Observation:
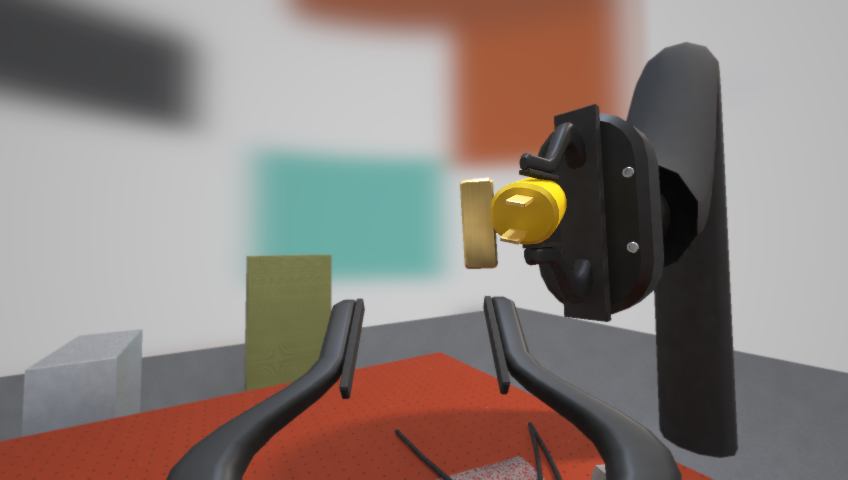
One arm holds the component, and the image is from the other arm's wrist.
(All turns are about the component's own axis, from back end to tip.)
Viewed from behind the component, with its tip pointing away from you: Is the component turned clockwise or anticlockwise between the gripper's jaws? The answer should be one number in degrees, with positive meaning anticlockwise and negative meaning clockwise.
15
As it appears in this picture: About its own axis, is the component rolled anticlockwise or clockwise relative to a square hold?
clockwise
